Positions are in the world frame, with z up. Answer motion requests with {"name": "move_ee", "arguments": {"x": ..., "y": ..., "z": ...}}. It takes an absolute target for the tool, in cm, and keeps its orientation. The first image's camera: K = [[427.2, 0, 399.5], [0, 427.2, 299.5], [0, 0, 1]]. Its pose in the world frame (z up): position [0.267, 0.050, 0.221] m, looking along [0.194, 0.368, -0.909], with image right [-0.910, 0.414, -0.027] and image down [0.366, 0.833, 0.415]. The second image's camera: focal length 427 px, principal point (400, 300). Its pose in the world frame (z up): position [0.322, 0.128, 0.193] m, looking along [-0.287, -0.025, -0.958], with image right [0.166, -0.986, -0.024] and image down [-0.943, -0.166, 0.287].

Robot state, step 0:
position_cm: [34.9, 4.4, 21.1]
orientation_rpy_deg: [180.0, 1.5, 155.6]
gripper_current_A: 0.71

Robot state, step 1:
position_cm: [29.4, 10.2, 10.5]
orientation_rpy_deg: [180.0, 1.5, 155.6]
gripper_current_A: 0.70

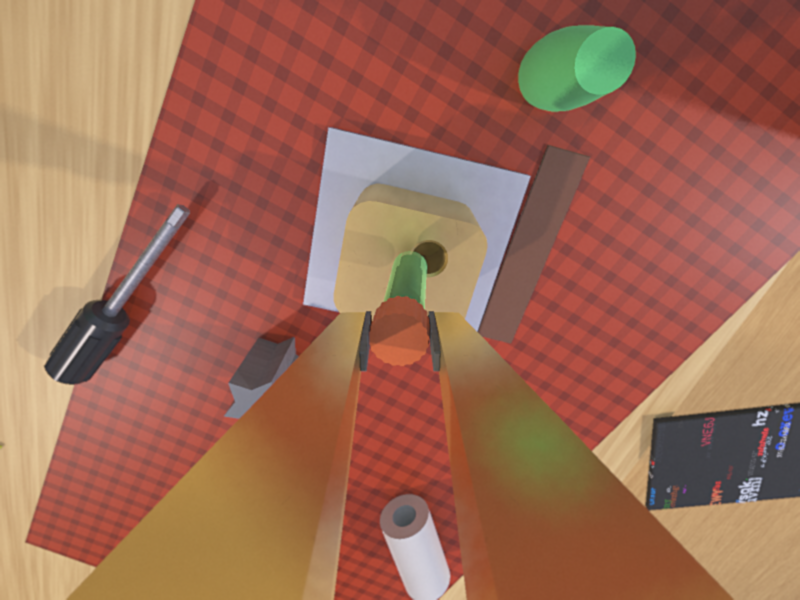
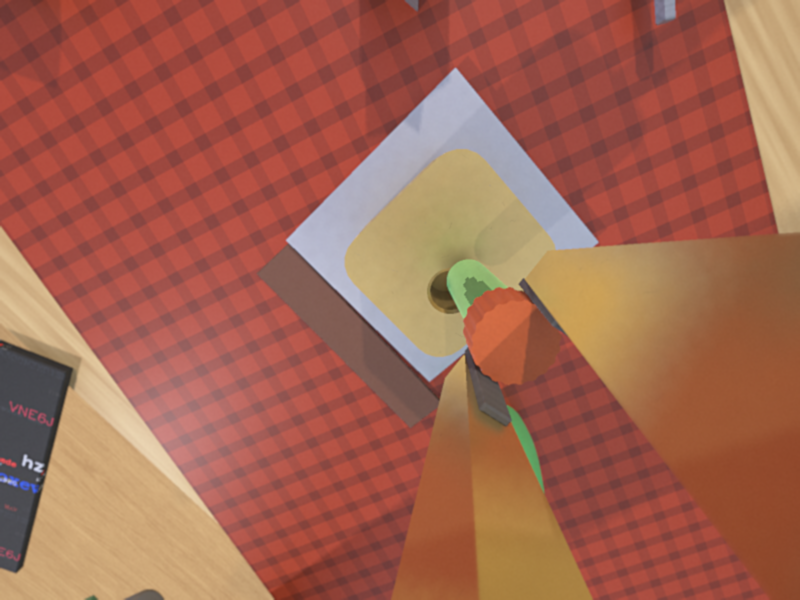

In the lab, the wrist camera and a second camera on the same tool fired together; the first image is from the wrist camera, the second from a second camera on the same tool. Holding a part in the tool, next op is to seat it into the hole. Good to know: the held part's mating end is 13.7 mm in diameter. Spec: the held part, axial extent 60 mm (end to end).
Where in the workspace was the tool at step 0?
[34.9, 4.4, 21.1]
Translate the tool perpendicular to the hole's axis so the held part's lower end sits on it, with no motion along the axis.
{"name": "move_ee", "arguments": {"x": 28.7, "y": 10.5, "z": 10.5}}
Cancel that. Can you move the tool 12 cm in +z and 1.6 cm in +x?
{"name": "move_ee", "arguments": {"x": 31.0, "y": 10.2, "z": 22.5}}
